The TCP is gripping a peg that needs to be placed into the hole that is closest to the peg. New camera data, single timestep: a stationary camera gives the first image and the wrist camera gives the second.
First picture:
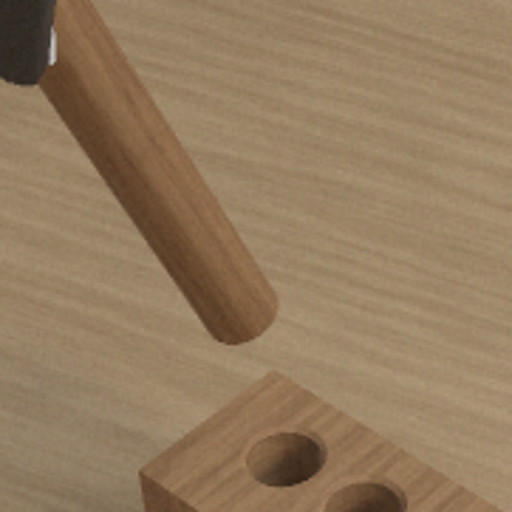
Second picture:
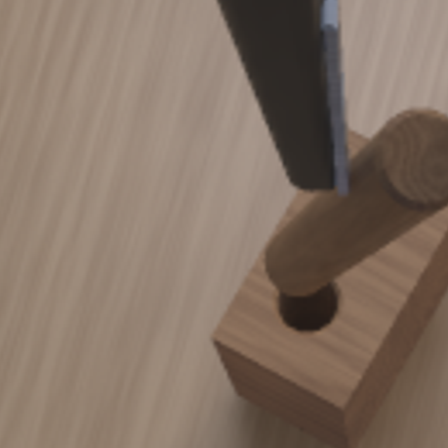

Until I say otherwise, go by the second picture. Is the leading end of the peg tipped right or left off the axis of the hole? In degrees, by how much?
Left, 12°

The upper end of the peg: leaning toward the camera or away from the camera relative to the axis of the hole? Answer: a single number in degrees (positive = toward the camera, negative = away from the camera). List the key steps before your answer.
Leading end at (296,263)
50 mm back along its center line: (373,200)
If it were straight, that would be at (262,101)
The difference has a component of 108.0 px toward the camera
At about 8.07 px/mm, that's 108.0 / 8.07 = 13.4 mm
Its upper end leans asin(13.4 / 50) = 16° that way, so its leading end points away from the camera
So: 16

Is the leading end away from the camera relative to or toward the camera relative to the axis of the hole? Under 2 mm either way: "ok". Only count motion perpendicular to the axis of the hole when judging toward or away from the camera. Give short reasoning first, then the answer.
The second picture: leading end at (296,263), hole at (307,301)
The first picture: leading end at (244,315), hole at (283,455)
Let g be the gap along the axis, d the offset away from the second picture's camera, and s the offset to the right in the second picture
s ≈ -0.5 mm
In the second picture it looks 6.1 mm out along the axis: 0.35 g + 0.94 d = 6.1
In the first picture it looks 19.3 mm out along the axis: 0.7 g - 0.1 d - 0.71 s = 19.3
Solving: g = 26.6 mm, d = -3.4 mm
So: Toward
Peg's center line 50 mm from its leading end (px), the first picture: (89,82)
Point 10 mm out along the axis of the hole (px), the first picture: (278,405)
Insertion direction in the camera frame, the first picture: [-0.03, 0.78, 0.63]
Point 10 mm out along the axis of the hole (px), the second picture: (303,281)
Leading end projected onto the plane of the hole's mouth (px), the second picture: (308,320)
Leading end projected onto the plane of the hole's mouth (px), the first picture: (260,453)
